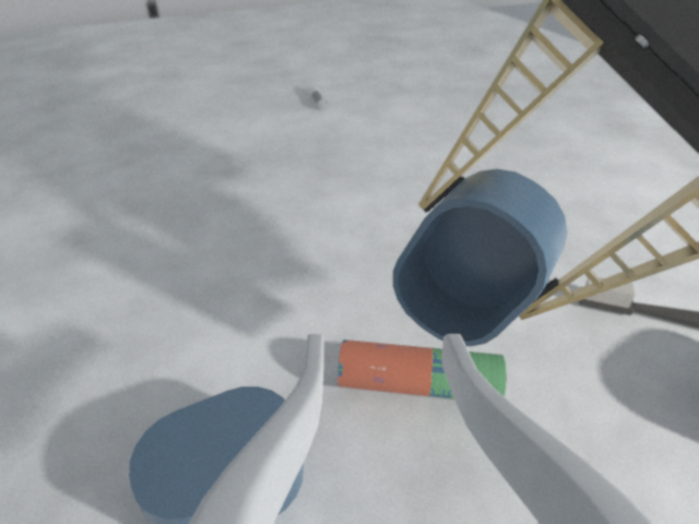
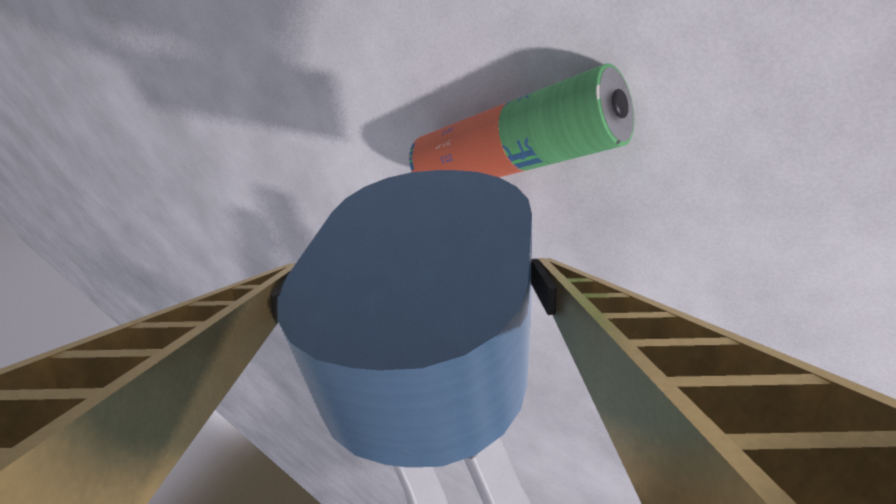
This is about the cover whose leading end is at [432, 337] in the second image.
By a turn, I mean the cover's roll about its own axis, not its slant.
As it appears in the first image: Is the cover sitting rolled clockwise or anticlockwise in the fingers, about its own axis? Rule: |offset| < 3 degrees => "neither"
anticlockwise
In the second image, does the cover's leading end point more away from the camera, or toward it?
away
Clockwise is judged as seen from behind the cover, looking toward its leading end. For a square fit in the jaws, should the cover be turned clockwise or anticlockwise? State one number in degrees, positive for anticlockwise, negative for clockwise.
+11
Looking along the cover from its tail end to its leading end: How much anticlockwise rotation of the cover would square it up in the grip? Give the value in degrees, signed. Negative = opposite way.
+11
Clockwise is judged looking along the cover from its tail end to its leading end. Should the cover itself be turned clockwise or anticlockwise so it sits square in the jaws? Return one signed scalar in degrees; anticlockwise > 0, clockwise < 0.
+11
